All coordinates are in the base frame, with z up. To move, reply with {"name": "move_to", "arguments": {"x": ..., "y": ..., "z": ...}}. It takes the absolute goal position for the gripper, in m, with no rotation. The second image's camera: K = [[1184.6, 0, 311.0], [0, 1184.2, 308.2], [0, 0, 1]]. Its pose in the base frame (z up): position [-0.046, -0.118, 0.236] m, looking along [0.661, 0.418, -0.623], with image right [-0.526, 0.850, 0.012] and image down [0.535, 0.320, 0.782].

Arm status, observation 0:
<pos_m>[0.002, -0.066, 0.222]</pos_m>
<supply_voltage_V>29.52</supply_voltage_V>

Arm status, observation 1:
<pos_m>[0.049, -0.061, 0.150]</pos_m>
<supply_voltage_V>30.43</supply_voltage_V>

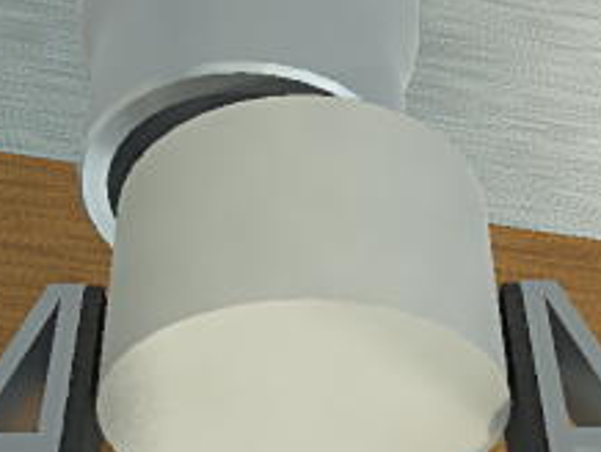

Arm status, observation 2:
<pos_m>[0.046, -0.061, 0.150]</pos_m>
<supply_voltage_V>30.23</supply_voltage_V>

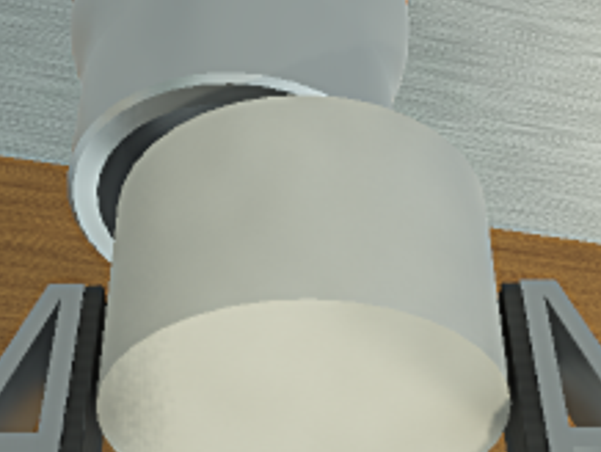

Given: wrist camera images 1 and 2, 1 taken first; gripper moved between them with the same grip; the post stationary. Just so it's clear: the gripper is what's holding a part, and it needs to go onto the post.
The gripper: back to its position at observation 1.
{"name": "move_to", "arguments": {"x": 0.049, "y": -0.061, "z": 0.150}}
